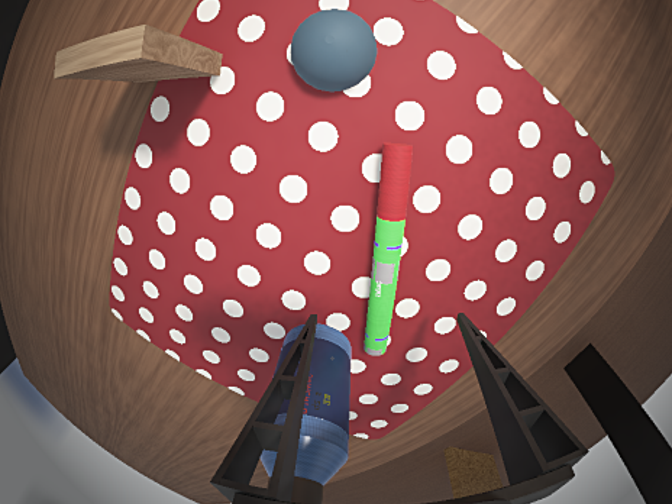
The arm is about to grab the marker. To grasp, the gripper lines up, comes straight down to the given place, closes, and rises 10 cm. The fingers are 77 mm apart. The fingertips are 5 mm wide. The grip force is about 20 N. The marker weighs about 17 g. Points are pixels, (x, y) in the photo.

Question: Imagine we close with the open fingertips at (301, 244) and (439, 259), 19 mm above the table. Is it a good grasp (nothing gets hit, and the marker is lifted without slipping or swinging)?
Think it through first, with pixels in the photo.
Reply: Way in: clear.
Between the pads: nothing. They close 3 mm short of it.
Answer: No.
